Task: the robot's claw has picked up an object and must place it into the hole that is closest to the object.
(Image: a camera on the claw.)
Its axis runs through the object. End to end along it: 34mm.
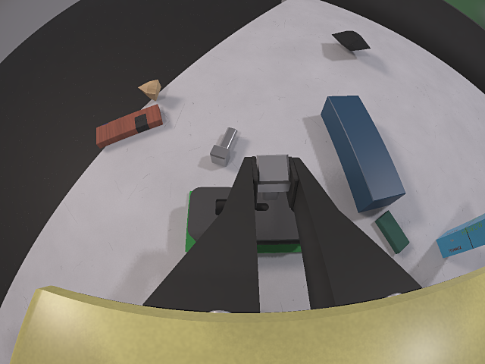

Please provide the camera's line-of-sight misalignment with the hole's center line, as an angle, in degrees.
20°

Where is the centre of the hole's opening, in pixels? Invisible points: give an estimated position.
(261, 206)

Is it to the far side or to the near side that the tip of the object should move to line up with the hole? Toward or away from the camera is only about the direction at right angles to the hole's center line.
far side

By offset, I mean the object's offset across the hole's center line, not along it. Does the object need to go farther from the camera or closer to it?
Farther from the camera, by 3.8 mm.

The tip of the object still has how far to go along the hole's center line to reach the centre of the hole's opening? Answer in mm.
31.1 mm

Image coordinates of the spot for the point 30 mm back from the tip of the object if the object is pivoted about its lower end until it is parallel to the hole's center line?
(277, 169)

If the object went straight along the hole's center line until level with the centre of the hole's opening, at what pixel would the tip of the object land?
(265, 213)

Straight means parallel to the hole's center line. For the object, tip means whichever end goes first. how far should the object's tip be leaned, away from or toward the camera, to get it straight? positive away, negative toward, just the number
-3°

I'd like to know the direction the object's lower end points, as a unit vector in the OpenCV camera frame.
[0.07, 0.39, 0.92]

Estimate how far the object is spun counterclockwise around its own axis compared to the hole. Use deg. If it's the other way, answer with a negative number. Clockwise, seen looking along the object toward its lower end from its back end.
0

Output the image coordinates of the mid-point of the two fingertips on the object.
(270, 170)

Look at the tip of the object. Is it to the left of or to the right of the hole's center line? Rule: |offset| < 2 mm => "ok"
right

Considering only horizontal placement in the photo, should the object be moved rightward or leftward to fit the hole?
It should be moved leftward.

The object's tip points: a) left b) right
b

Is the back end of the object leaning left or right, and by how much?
Left, 3°

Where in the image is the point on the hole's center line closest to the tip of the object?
(265, 188)
